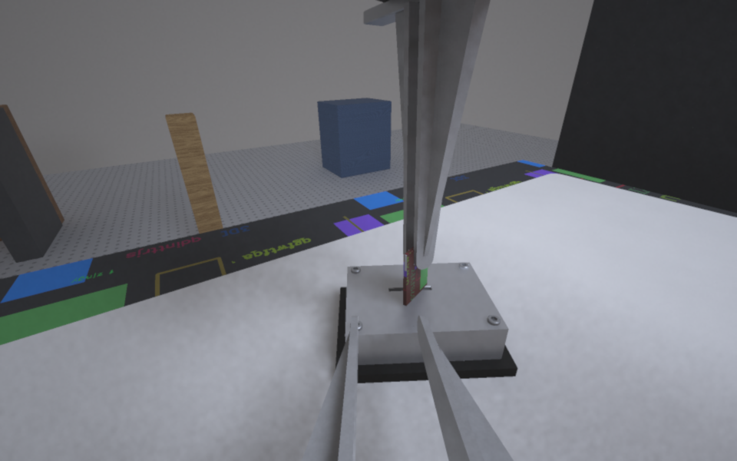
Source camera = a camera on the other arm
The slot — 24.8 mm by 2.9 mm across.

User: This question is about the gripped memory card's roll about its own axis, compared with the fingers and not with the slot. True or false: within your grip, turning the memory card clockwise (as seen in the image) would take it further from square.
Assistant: False
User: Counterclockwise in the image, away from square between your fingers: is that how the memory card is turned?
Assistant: Yes
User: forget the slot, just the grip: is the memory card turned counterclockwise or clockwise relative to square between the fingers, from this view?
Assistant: counterclockwise
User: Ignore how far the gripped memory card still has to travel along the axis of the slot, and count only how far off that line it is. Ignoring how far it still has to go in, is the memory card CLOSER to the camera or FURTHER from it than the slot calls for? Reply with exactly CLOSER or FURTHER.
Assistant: CLOSER
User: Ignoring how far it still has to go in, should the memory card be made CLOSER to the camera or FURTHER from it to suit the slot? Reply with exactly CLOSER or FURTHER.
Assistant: FURTHER
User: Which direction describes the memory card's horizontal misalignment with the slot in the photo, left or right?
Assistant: Right
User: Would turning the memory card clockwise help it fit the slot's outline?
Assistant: Yes.
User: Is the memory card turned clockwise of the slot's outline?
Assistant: No.
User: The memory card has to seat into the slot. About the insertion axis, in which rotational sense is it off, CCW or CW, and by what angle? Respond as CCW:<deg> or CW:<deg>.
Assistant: CCW:50.8
